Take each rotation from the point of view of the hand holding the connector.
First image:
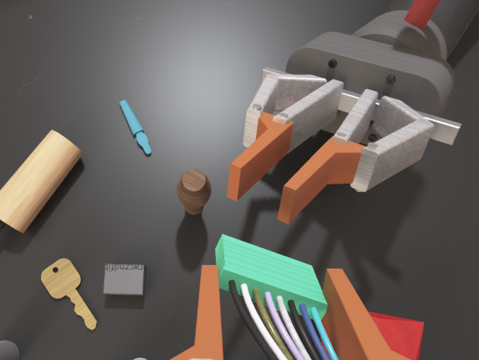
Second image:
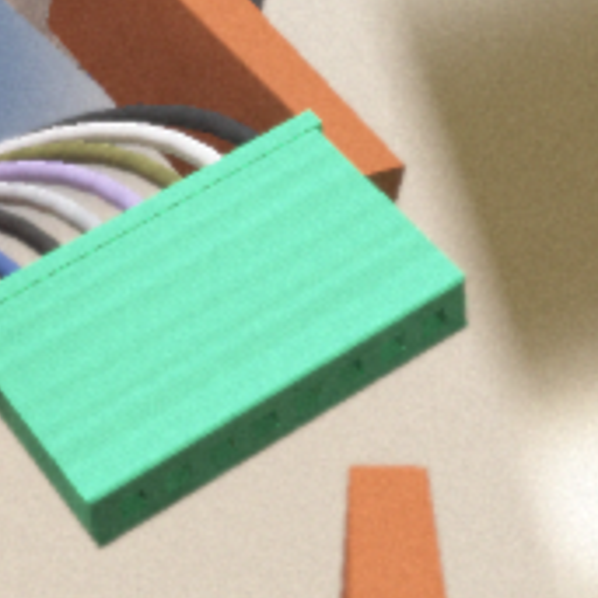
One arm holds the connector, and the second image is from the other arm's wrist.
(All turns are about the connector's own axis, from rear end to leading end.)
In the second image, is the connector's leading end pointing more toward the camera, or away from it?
Toward
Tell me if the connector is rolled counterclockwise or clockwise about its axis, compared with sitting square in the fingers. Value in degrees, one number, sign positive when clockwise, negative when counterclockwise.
+20
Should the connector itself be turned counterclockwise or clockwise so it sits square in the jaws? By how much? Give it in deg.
20 deg counterclockwise
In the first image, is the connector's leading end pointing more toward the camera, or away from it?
Away
